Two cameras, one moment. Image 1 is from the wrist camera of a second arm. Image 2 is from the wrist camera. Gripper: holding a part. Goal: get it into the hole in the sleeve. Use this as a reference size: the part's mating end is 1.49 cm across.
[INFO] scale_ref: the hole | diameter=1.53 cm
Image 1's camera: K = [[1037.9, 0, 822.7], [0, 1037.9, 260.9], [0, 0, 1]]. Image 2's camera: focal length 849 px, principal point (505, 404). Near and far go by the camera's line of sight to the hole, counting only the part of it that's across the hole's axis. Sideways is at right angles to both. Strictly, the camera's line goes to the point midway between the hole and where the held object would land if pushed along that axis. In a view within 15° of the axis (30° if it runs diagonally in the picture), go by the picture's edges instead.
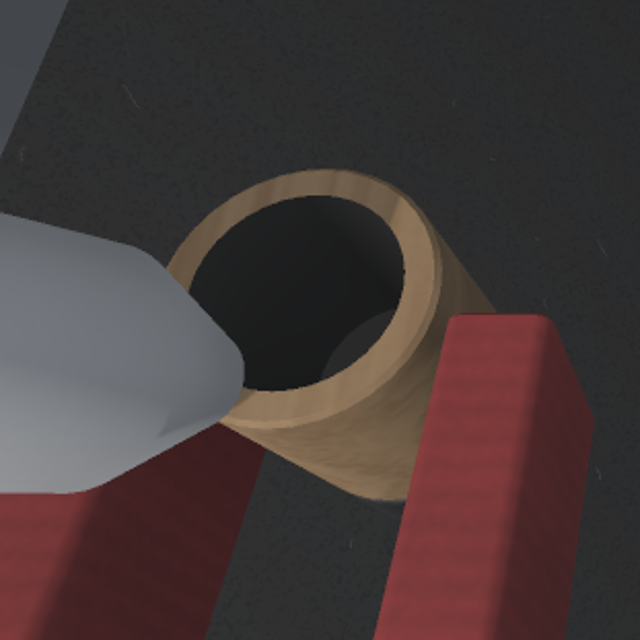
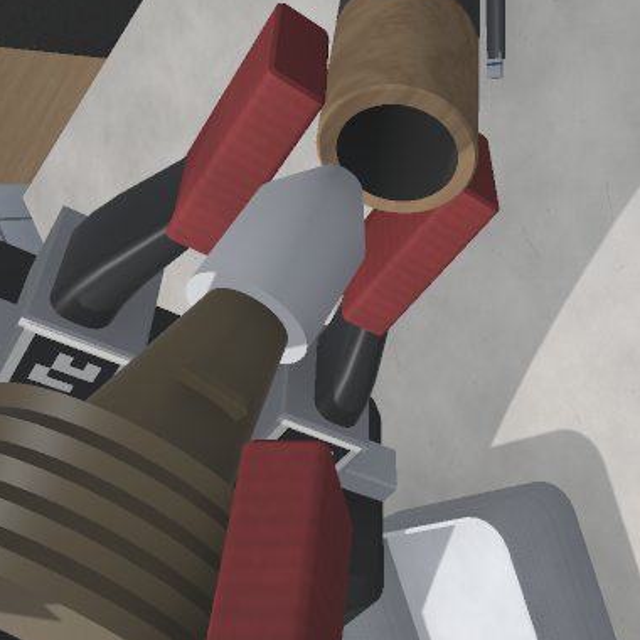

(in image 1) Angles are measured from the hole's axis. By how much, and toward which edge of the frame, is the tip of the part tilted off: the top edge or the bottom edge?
19° toward the top edge
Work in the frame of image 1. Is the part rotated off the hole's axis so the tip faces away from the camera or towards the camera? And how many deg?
Towards, 7°
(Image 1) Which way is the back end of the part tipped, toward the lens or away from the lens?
Away from the lens
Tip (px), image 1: (205, 380)
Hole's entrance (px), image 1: (296, 289)
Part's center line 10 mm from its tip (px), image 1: (62, 361)
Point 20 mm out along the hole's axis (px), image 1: (125, 139)
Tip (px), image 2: (340, 184)
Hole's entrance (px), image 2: (397, 155)
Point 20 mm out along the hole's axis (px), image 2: (387, 274)
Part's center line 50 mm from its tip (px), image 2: (113, 514)
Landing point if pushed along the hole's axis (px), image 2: (341, 176)
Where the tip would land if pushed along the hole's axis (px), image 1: (218, 387)
